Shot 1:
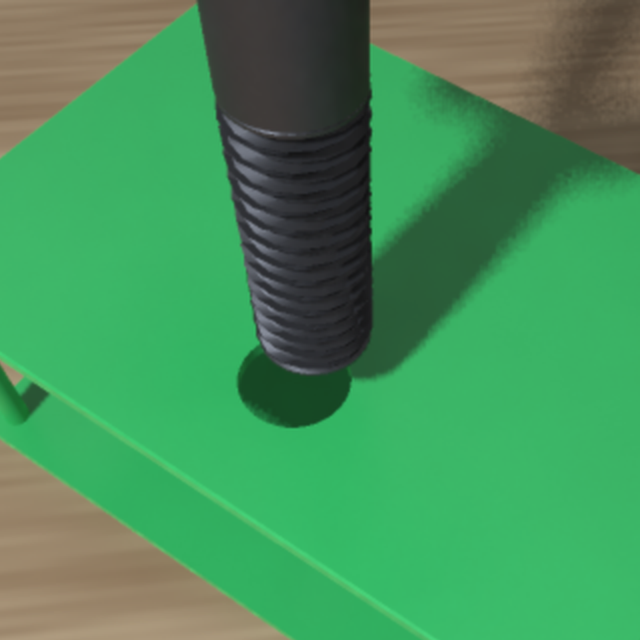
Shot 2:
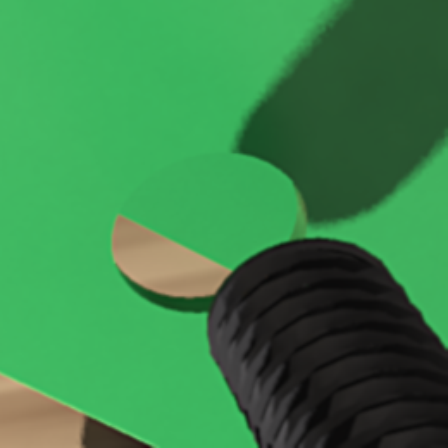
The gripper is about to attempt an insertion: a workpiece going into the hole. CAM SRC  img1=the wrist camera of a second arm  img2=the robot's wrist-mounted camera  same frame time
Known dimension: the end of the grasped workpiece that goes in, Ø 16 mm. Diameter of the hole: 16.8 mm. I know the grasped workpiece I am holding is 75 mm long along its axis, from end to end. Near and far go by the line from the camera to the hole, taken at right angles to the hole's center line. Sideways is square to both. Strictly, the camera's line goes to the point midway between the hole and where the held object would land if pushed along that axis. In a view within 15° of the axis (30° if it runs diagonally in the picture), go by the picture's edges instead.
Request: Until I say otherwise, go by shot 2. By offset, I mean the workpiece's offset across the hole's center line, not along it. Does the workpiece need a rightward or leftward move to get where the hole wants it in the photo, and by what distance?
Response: Leftward, 3 mm

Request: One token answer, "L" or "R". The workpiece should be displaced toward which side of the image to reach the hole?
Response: L

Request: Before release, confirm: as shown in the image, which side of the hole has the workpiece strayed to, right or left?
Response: Right
